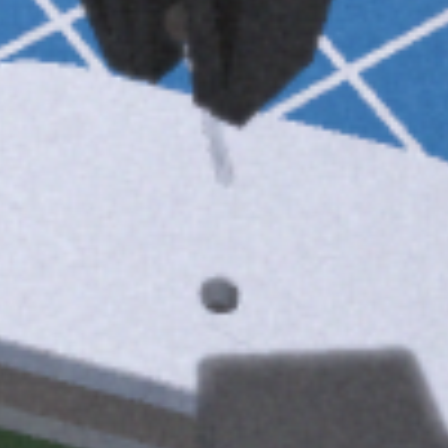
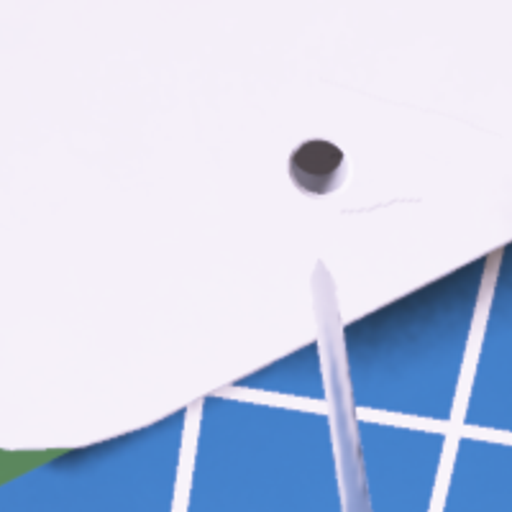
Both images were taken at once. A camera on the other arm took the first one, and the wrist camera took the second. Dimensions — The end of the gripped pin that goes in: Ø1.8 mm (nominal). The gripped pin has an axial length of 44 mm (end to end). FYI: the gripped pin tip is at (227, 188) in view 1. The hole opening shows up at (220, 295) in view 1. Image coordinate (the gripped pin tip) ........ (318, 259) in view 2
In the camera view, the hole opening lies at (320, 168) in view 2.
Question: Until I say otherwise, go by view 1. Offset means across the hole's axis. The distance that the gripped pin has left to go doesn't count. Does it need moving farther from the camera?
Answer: No.
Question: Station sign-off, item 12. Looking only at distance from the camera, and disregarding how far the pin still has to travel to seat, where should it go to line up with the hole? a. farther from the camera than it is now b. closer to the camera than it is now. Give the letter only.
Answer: b
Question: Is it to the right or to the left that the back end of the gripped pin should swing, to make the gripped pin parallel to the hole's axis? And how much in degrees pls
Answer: 8° right
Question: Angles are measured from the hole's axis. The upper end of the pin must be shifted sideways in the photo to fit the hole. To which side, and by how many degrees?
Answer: Right, 8°
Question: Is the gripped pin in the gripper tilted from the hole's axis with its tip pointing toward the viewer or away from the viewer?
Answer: away
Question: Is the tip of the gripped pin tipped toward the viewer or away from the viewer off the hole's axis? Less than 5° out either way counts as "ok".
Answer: away
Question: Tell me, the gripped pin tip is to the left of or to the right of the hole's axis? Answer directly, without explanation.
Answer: left
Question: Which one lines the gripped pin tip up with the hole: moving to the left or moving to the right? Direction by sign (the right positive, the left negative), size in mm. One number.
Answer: 1
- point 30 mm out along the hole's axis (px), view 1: (243, 145)
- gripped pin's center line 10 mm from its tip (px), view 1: (219, 154)
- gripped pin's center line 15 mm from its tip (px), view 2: (339, 397)
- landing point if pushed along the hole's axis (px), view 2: (305, 168)
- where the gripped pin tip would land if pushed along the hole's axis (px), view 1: (212, 289)
